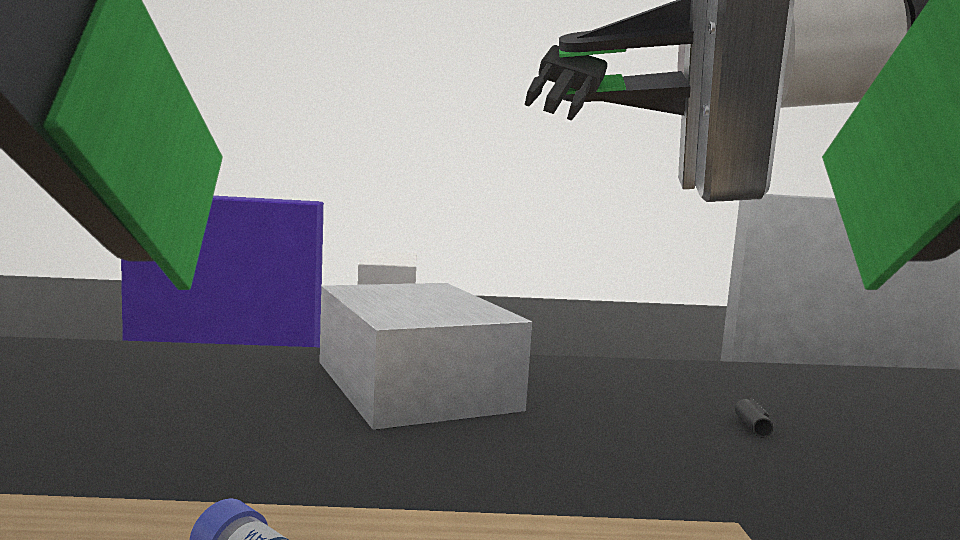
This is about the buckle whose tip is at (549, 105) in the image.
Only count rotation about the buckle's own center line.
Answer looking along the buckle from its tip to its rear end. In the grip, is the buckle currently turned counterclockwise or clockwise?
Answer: clockwise
